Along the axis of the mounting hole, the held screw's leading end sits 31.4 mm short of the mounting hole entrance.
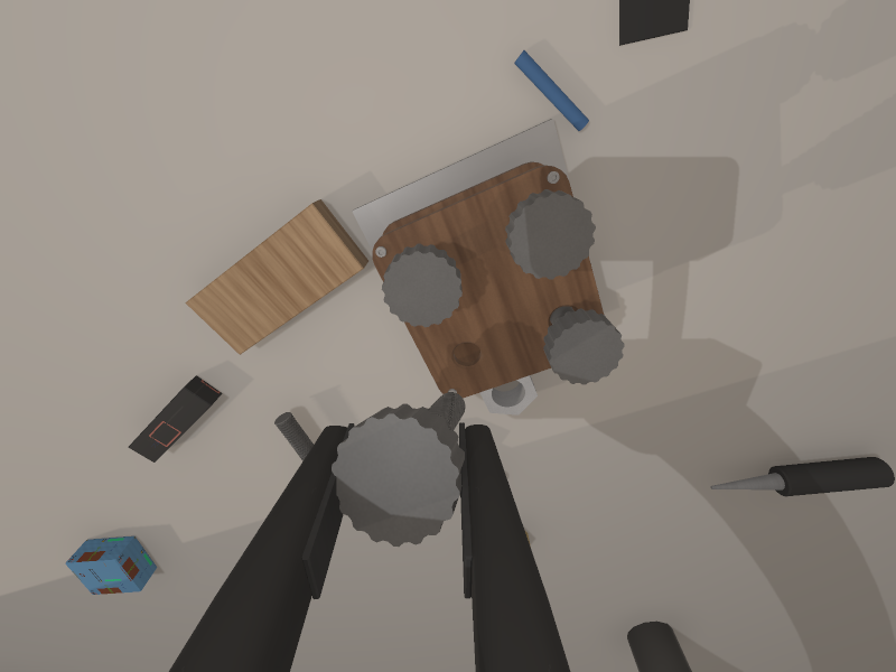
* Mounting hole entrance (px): (467,355)
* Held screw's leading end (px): (451,405)
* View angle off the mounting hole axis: 29.8°
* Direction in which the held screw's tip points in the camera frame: [0.17, -0.03, 0.99]
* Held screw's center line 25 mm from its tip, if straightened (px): (452,448)
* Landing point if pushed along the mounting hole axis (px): (451,366)
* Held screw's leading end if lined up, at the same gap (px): (471,393)
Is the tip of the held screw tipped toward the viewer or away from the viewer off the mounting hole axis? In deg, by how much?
Away, 25.7°
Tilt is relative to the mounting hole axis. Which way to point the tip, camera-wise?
Toward the camera.
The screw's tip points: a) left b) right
b
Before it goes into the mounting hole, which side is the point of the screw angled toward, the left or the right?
It's angled toward the right.
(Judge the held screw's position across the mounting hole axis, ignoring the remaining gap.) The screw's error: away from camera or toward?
Away from the camera.
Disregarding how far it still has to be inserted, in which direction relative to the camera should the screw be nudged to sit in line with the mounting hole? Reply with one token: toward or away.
toward
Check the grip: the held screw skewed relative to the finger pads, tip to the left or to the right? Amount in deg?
Right, 9.4°
